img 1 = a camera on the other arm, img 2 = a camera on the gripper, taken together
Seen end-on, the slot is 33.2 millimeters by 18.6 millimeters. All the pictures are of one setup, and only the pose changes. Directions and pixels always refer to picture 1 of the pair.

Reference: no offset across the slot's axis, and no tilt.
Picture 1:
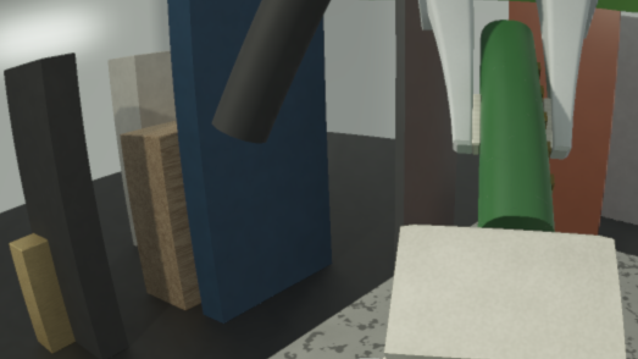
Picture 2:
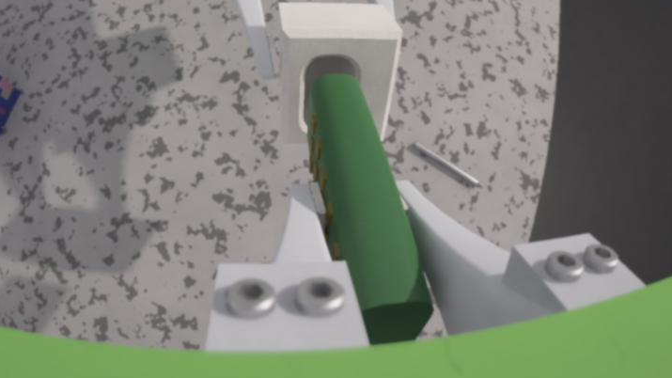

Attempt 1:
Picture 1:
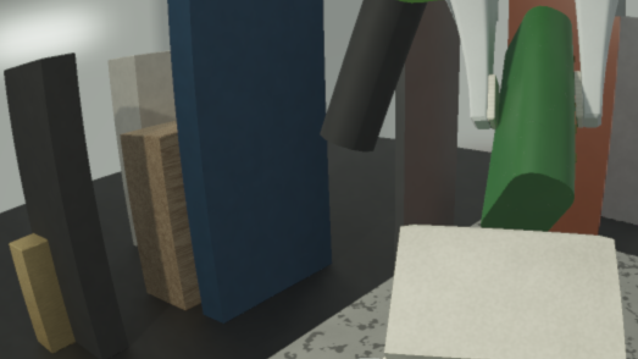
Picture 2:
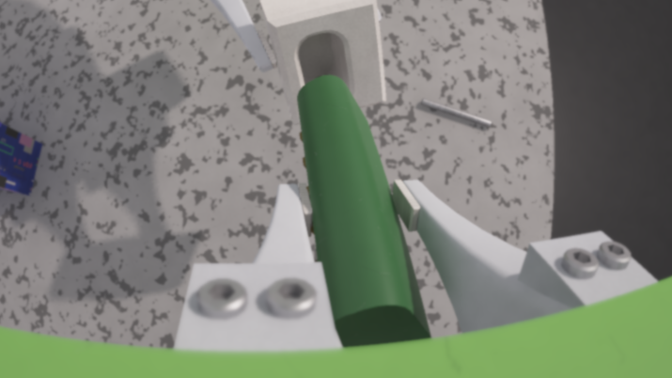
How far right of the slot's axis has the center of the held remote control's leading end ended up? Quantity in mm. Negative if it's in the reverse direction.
+3.3
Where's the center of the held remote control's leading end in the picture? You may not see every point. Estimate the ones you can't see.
[525, 213]
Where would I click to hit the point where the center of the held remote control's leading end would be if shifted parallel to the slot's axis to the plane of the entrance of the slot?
[527, 296]

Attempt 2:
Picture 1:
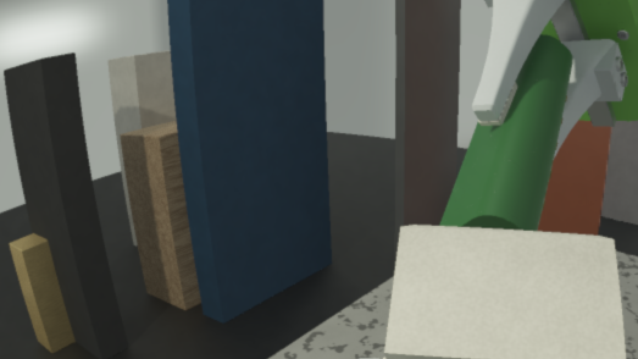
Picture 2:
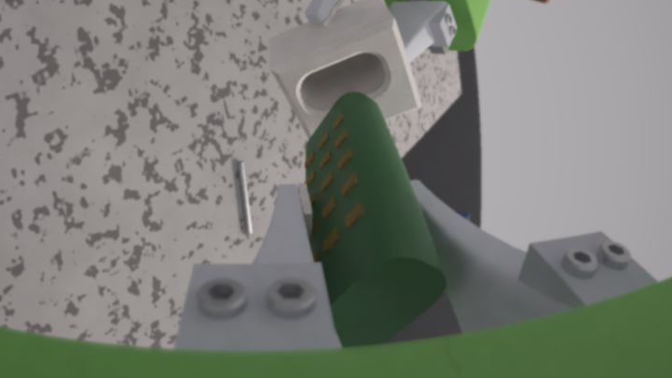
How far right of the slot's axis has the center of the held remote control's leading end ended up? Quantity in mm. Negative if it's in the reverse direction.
-8.8
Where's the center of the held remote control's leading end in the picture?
[479, 249]
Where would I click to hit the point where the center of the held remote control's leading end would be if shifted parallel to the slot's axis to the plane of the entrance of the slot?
[477, 302]
